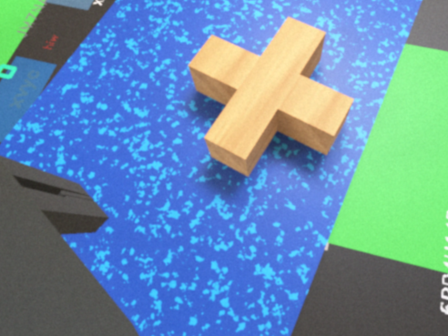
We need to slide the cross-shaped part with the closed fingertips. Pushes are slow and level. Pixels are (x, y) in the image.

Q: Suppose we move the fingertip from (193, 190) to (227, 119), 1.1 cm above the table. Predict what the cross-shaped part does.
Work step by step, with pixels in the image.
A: In the image, it goes mostly up.
The center of mass is at (268, 94).
The push's line passes left of the center of mass.
Pushing up, left of the center of mass, turns it clockwise.
Answer: It slides, and turns clockwise by about 15° (seen from above).
